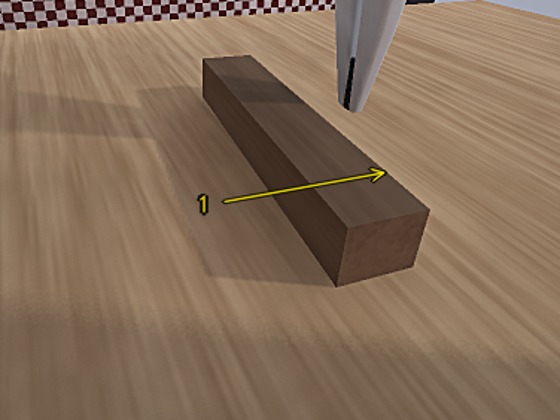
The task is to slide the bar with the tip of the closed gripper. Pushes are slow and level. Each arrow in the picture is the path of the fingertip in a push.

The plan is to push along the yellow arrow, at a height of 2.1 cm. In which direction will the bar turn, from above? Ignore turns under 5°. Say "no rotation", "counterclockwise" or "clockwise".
counterclockwise
